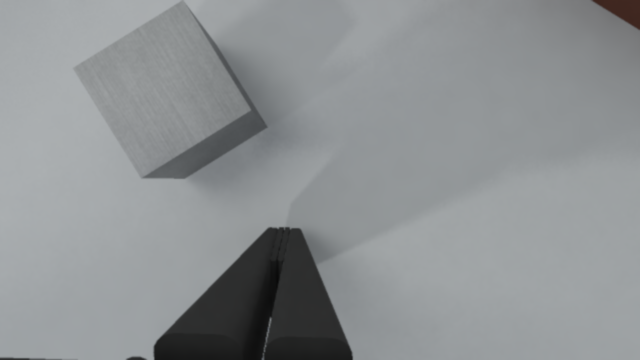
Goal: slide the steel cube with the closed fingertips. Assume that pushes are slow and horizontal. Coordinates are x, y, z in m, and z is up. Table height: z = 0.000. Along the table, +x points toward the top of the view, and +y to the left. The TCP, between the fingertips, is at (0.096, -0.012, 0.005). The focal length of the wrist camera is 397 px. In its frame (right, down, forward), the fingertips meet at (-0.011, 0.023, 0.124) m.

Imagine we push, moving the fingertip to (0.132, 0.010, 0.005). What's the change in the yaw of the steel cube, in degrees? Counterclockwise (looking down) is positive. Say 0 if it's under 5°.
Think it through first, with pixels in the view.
The push goes from (284, 252) to (212, 135).
In the view, it goes mostly up.
The center of mass is at (183, 101). Projected to the push's height, it's at (196, 109).
The push's line passes through the center of mass.
Pushing up, through the center of mass, slides it with almost no turn.
Answer: 0

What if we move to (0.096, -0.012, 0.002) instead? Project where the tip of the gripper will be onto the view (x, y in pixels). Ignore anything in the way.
(284, 251)
